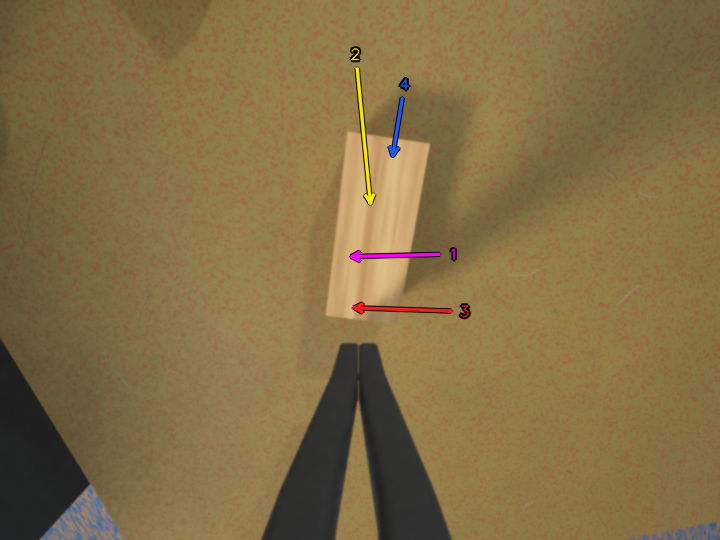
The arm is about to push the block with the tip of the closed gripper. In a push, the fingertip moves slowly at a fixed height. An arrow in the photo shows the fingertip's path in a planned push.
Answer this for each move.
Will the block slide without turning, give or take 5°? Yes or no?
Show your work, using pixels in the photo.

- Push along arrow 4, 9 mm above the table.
Center of mass: (373, 231)
Path: (402, 98) to (392, 155)
Looking along the push, its line passes 4 mm left of the center of mass.
That leaves almost no lever to turn it.
Answer: Yes
